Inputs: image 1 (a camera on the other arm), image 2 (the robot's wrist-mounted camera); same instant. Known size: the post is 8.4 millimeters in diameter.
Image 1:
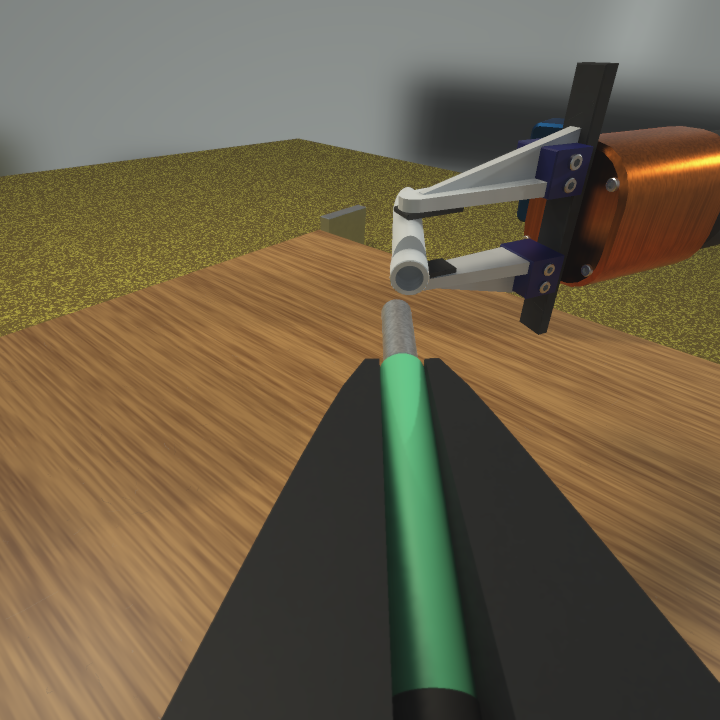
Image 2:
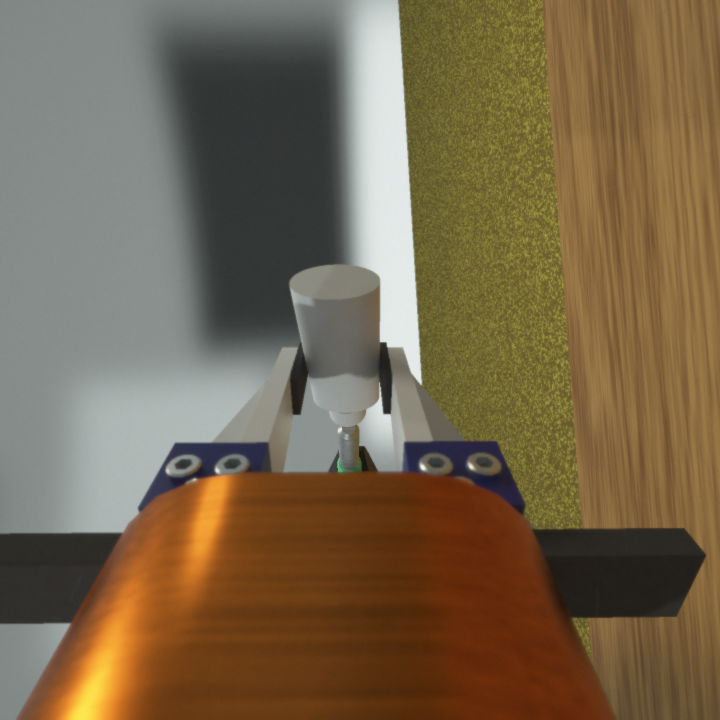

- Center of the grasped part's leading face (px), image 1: (409, 278)
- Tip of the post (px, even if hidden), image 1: (395, 309)
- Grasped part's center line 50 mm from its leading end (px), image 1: (407, 222)
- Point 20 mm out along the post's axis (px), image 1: (393, 279)
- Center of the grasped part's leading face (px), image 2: (347, 410)
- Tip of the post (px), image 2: (348, 428)
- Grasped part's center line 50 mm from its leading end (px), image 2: (337, 312)
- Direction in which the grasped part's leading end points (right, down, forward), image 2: [0.03, 0.60, 0.80]
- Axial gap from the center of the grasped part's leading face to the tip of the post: 20.5 mm
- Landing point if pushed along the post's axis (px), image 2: (348, 440)
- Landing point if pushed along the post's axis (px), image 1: (414, 309)
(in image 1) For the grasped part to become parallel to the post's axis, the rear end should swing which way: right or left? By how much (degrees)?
Left, 3°
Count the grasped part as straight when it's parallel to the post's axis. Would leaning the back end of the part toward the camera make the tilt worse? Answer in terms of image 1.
Yes
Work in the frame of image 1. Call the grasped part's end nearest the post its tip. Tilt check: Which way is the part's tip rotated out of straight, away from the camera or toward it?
The tip is rotated 2° away from the camera.
